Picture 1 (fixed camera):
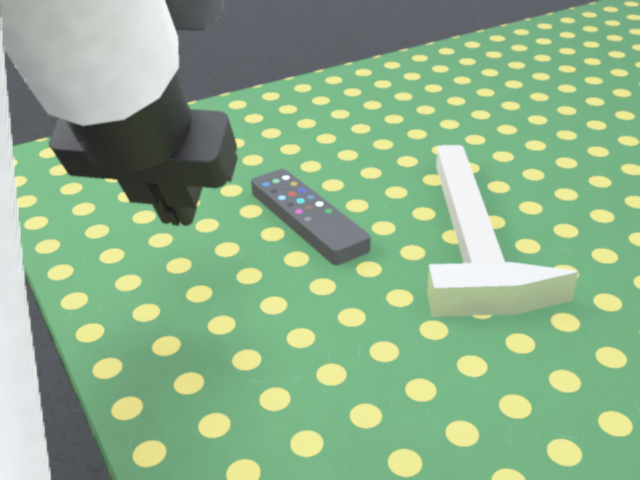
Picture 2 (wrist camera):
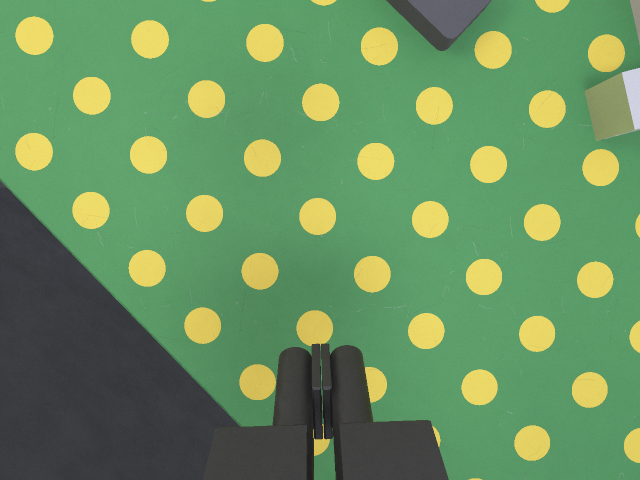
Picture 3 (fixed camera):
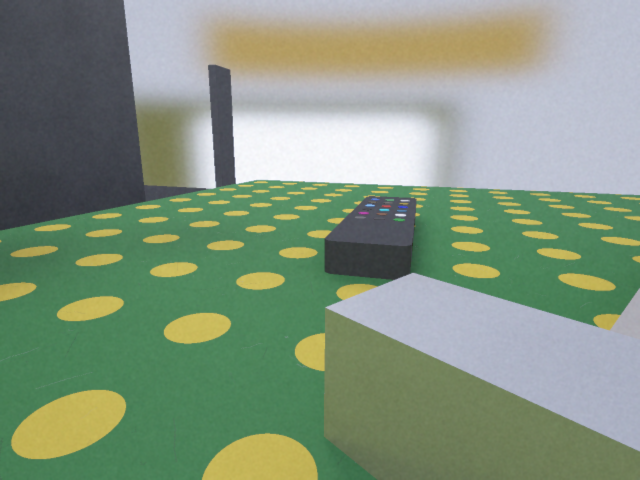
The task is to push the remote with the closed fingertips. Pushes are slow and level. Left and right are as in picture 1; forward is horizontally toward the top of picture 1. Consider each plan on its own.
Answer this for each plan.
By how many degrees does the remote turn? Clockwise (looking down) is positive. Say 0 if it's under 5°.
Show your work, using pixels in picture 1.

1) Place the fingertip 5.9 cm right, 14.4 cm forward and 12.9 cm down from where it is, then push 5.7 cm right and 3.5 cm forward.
Center of mass: (307, 213)
Path: (284, 245) to (344, 223)
Looking along the push, its line passes 3.7 cm right of the center of mass.
Pushing on the right turns it counterclockwise.
Answer: -32

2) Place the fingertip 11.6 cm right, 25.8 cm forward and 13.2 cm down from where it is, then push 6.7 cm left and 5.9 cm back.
Center of mass: (307, 213)
Path: (343, 184) to (277, 217)
Looking along the push, its line passes 1.9 cm right of the center of mass.
Pushing on the right turns it counterclockwise.
Answer: -40

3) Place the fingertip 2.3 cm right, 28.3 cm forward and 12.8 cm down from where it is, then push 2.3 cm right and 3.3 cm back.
Center of mass: (307, 213)
Path: (256, 172) to (275, 187)
The line of the push goes through the center of mass.
That leaves almost no lever to turn it.
Answer: 0
